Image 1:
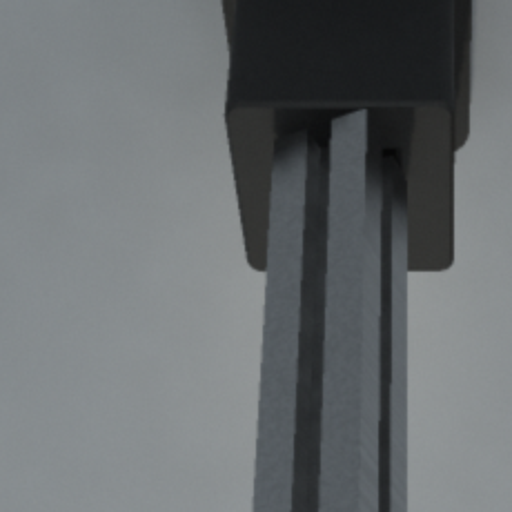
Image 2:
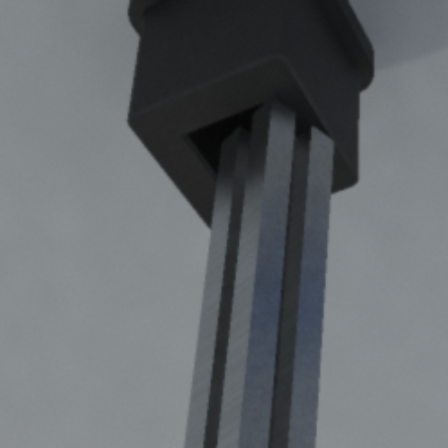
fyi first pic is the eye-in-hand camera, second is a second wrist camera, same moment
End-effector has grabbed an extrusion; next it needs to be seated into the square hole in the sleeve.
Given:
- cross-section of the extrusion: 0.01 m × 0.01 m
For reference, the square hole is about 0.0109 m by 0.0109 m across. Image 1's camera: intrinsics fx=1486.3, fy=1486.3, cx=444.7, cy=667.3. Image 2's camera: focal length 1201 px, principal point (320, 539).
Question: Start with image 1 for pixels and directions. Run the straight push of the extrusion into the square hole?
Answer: Not yet. Twist the extrusion 22 degrees clockwise, as seen from its tail end. Move the extrusion 0.5 mm to the right and 4.7 mm away from the viewer. Then slide it straight in.
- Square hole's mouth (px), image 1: (345, 194)
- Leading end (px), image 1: (341, 160)
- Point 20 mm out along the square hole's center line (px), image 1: (339, 341)
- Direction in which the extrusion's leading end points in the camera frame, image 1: [-0.01, -0.88, 0.47]
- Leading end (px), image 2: (277, 142)
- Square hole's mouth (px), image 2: (245, 153)
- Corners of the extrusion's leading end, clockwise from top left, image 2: (222, 142), (272, 96), (334, 141), (282, 184)
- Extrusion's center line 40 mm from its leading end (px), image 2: (253, 401)
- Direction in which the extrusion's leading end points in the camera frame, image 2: [0.05, -0.87, 0.49]
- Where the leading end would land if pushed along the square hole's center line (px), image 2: (277, 140)
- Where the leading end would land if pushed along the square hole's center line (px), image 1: (341, 158)
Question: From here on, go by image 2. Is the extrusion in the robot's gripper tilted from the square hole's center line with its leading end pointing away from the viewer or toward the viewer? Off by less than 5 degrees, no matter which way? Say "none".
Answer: none
